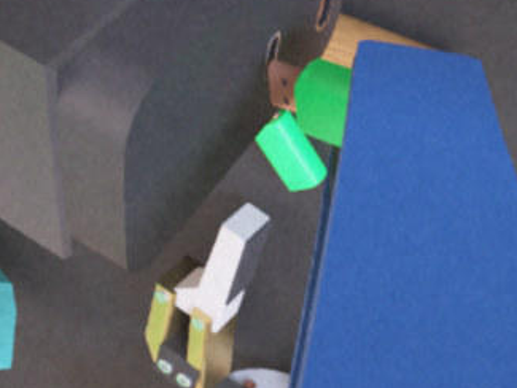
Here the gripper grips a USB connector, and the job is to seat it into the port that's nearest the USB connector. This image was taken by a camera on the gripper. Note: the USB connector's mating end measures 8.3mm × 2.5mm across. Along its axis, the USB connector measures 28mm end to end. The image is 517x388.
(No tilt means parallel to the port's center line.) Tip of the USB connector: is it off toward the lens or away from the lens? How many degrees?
Away from the lens, 15°
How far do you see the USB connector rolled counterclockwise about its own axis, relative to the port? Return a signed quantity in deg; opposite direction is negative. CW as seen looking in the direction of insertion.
0
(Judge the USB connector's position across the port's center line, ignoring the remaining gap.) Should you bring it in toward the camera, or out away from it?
Out away from it
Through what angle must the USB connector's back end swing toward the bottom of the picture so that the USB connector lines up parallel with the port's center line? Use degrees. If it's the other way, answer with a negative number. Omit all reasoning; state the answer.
5
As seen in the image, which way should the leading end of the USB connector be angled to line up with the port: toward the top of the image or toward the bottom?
top
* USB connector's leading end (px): (273,81)
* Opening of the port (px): (271,56)
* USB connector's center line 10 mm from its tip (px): (325,100)
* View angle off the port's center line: 73 degrees
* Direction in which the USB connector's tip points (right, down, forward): [-0.87, -0.28, 0.40]
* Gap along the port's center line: 3 mm
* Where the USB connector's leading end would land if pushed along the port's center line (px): (256,73)
